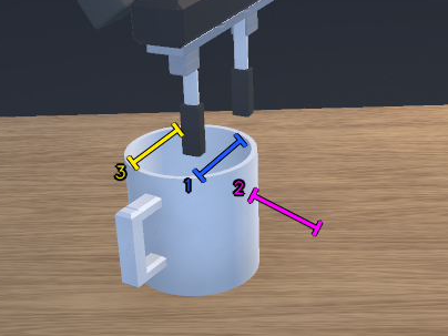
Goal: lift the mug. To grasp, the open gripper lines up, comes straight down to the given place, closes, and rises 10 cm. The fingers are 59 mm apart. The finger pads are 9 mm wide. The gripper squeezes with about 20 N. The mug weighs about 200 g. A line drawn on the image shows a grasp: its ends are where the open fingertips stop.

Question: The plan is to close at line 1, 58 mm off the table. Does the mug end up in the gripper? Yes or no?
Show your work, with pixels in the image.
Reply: Open fingertips: (199, 175) and (240, 140)
Way in: clear.
The fingers overlap it by 21 mm from their tips.
Width at the pads: 3 mm
Once gripped, the pads press on it head-on.
Weight: about 200 g
Center of mass: (189, 221), 44 mm horizontally from the middle of where it's gripped
The pads can hold that.
Answer: Yes
